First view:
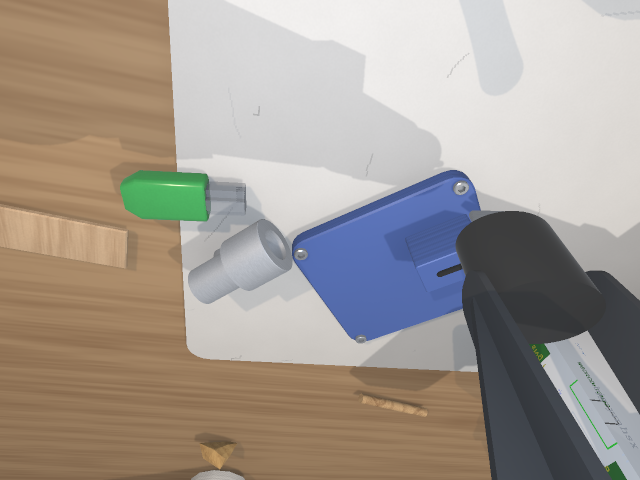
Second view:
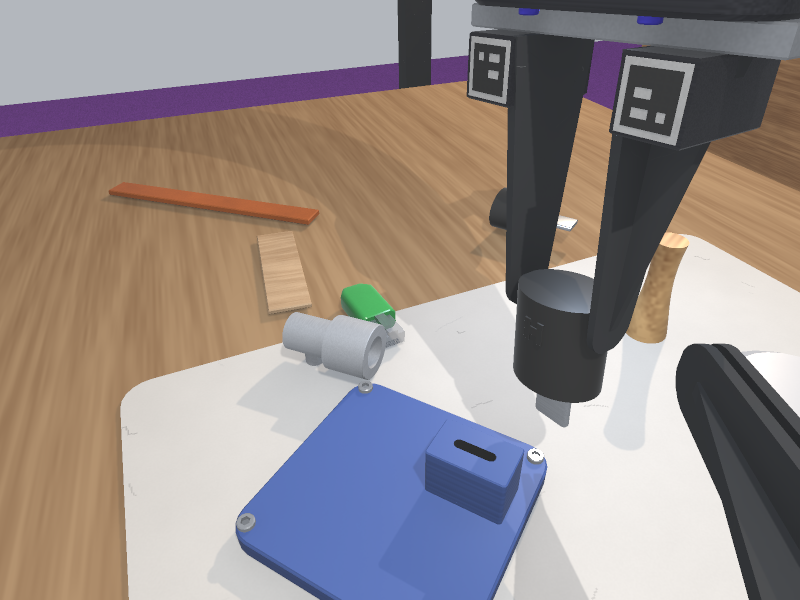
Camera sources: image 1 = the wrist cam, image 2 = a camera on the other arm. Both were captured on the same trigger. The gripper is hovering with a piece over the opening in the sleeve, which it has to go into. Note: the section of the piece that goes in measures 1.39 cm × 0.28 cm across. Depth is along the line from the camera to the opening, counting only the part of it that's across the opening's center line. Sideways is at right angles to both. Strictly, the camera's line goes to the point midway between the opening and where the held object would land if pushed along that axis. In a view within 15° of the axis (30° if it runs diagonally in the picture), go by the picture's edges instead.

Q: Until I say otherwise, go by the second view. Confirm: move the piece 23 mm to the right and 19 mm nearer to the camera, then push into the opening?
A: No. That move goes the wrong way. Swing the piece's tail end 3° to the right and 6° nearer to the camera, pivoting on its tip. Roll it 26° anticlockwise, as seen from its tail end. Shift the piece 23 mm to the left and 19 mm nearer to the camera. Then guide it straight in.
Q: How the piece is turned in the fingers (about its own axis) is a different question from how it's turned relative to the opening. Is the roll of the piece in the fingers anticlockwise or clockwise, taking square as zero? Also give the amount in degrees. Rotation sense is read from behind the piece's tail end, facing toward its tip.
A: 0°
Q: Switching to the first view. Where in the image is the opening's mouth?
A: [454, 269]
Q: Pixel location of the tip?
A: [487, 213]
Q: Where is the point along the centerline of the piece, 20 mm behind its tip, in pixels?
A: [506, 247]
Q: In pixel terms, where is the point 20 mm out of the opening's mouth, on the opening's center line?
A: [471, 305]
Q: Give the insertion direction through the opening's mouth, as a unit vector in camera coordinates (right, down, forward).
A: [-0.06, -0.63, 0.78]
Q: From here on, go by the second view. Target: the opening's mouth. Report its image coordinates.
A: [474, 450]
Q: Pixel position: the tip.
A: [551, 416]
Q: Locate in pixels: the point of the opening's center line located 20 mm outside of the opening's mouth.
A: [478, 407]
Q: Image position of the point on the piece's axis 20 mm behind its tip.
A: [556, 368]
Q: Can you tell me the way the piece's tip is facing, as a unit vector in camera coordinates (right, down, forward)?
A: [0.04, 0.88, 0.48]
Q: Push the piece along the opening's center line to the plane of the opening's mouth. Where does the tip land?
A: [550, 421]
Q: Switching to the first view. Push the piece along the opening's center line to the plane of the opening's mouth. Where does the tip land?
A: [485, 210]
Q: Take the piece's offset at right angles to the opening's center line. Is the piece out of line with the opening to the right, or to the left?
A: right
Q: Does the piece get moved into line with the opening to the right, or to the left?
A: left
